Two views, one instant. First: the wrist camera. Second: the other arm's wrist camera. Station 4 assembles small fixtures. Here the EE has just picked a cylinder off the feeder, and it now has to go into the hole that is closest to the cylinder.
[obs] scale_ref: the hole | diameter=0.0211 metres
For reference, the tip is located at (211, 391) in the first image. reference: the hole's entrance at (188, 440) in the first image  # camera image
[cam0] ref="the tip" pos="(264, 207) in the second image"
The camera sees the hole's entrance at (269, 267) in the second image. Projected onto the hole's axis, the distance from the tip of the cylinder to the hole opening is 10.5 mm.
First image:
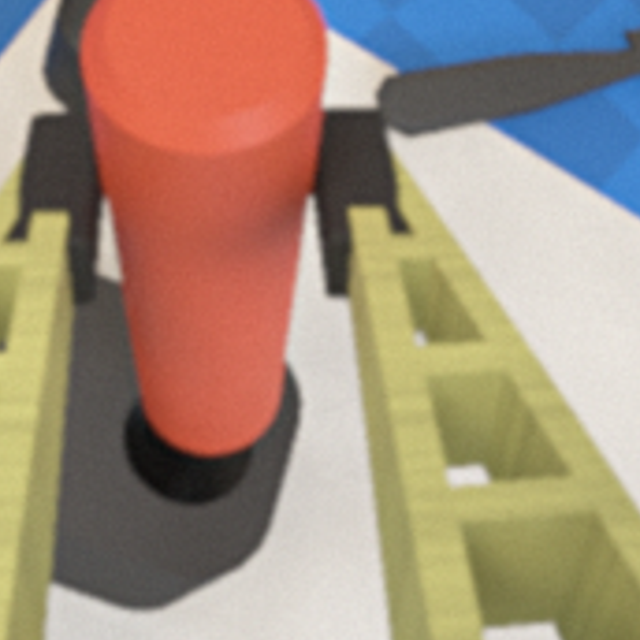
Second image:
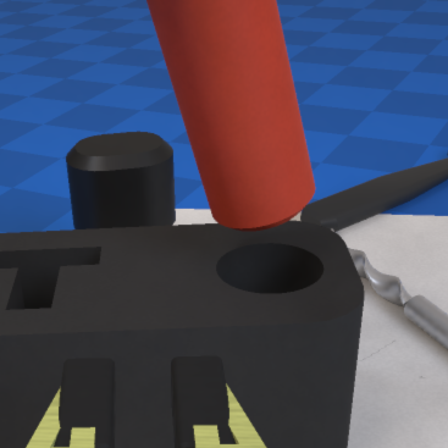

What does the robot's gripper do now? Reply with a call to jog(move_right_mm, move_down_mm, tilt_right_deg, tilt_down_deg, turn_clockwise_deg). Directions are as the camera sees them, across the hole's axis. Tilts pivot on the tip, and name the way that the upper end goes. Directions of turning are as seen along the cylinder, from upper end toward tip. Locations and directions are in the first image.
jog(-0.8, 5.0, 15, 0, 0)
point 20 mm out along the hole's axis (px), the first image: (223, 404)
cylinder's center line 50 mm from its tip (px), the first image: (208, 253)
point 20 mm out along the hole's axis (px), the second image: (272, 170)
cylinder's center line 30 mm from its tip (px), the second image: (226, 59)
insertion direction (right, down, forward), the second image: [0.06, 0.82, 0.57]
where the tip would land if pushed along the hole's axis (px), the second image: (263, 255)
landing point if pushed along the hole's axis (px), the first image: (193, 410)
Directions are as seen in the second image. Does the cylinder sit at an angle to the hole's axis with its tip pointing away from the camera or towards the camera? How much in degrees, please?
away, 6°
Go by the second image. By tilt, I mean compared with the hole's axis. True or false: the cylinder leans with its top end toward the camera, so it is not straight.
True
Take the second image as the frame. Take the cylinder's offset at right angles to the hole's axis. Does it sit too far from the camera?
Yes.
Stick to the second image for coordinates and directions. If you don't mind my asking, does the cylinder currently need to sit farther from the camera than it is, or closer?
closer
